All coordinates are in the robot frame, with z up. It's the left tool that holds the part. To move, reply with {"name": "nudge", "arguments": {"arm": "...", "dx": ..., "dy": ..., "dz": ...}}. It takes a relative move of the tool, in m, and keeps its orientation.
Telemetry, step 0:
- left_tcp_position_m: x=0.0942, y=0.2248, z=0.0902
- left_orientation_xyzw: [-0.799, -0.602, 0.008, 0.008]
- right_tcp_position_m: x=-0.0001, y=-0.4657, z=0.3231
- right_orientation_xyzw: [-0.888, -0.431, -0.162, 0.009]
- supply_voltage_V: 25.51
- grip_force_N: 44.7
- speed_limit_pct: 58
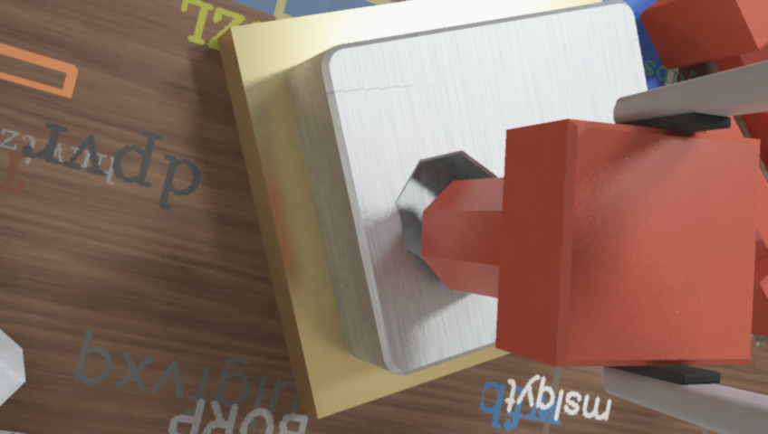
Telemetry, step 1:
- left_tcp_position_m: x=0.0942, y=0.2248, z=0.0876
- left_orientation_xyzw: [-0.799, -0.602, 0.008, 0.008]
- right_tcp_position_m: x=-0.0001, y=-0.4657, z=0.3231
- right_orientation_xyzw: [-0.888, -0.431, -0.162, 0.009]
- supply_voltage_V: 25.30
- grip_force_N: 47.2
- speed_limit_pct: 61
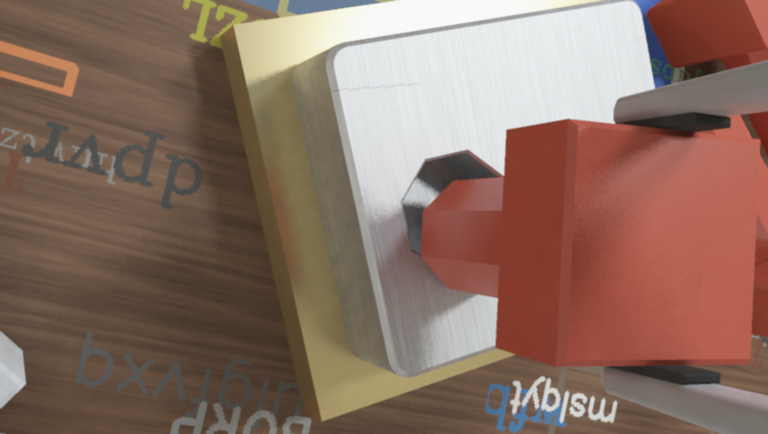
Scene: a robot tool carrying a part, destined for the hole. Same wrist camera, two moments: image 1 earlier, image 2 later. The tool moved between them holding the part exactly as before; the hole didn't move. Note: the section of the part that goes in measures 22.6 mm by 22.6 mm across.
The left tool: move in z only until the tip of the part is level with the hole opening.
{"name": "nudge", "arguments": {"arm": "left", "dx": 0.0000, "dy": 0.0000, "dz": -0.0006}}

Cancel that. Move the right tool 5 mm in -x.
{"name": "nudge", "arguments": {"arm": "right", "dx": -0.0050, "dy": 0.0000, "dz": 0.0000}}
